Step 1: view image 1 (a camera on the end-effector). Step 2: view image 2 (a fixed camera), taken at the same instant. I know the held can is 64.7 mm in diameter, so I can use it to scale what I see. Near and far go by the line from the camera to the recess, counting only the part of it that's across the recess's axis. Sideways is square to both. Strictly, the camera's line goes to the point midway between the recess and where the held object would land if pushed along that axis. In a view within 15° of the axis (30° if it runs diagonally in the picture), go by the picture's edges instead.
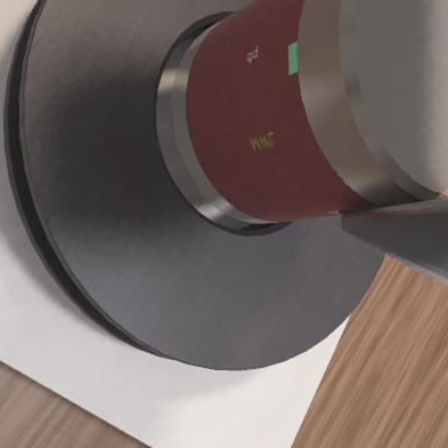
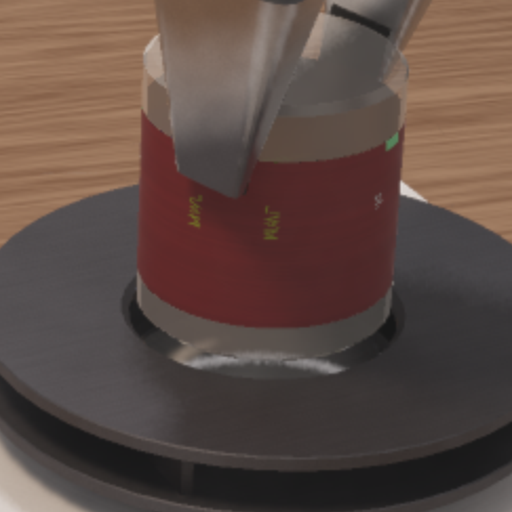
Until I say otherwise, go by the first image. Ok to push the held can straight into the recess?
Yes. It's lined up and straight, so guide it straight in.
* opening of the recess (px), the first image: [249, 125]
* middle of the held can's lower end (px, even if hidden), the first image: [252, 123]
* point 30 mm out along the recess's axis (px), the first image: [317, 102]
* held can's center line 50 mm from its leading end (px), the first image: [380, 81]
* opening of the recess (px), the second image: [263, 307]
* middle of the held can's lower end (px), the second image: [263, 302]
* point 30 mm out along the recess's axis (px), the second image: [268, 202]
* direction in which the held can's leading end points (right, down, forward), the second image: [-0.04, 0.90, 0.44]
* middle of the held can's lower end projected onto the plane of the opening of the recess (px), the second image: [262, 308]
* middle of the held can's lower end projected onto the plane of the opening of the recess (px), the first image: [249, 124]
